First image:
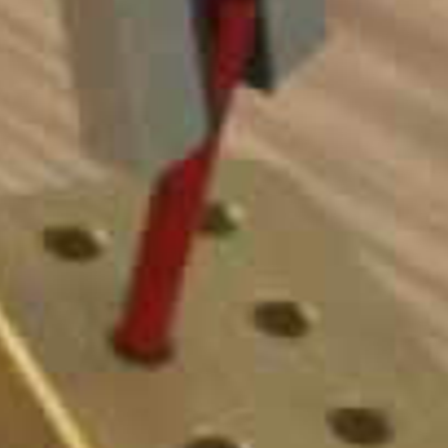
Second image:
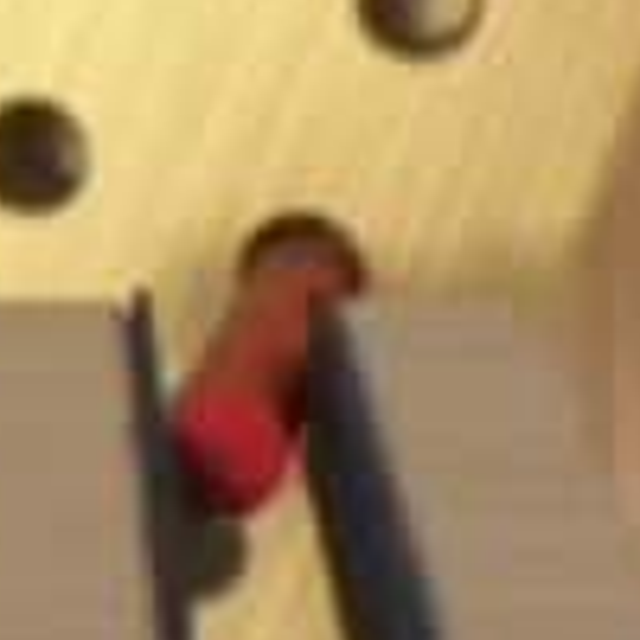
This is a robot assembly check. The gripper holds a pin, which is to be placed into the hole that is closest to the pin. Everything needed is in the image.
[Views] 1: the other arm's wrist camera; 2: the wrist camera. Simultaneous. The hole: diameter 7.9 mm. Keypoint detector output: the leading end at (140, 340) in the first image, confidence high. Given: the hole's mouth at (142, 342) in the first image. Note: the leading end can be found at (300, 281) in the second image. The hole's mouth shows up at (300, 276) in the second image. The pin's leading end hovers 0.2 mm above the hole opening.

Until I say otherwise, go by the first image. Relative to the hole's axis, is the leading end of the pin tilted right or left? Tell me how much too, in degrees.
0°
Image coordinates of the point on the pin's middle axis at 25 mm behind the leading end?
(181, 183)
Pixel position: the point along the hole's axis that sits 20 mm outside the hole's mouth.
(174, 218)
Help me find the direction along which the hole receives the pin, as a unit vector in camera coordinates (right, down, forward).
[-0.13, 0.66, 0.74]
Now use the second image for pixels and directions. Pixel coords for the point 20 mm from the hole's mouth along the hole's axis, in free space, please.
(276, 328)
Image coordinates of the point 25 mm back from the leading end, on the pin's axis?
(268, 348)
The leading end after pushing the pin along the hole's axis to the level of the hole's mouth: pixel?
(300, 280)
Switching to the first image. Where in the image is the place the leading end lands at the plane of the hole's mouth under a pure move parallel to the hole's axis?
(140, 341)
